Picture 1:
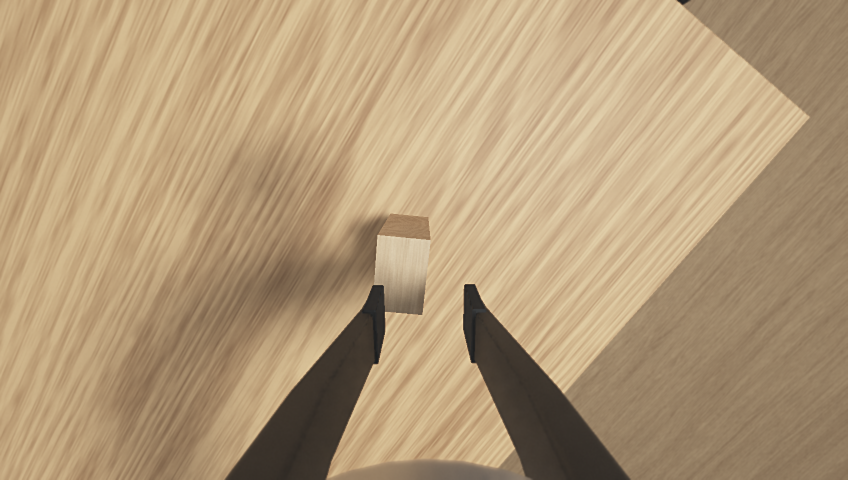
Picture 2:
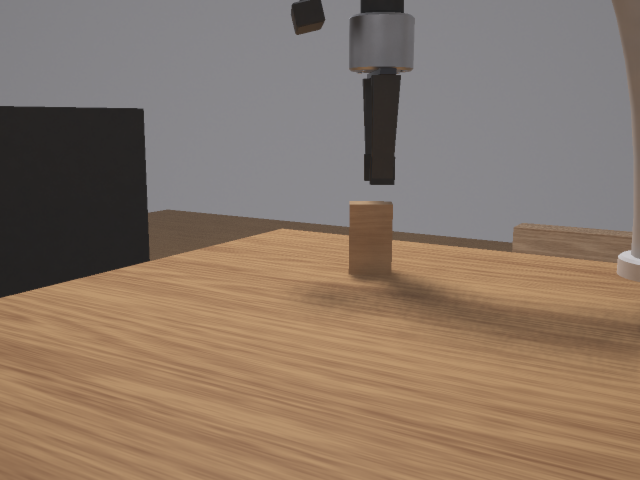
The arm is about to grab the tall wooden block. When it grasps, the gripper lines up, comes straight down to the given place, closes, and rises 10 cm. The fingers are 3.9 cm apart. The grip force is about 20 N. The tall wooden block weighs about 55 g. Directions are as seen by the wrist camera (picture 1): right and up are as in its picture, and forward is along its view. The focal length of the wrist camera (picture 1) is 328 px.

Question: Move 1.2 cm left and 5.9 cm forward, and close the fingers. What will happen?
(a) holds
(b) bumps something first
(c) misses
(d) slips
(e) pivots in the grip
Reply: a

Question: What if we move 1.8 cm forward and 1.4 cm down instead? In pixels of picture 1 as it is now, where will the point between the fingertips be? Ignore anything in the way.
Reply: (424, 325)

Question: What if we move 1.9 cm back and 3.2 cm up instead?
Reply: (424, 245)

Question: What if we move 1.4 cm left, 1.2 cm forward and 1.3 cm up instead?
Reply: (397, 278)

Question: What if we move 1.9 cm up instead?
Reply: (424, 269)

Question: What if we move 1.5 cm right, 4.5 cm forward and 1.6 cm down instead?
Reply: (447, 318)

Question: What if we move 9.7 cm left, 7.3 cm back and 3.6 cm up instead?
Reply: (72, 233)

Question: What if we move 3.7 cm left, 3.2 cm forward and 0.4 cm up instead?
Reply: (362, 289)

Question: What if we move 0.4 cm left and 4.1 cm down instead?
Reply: (416, 390)
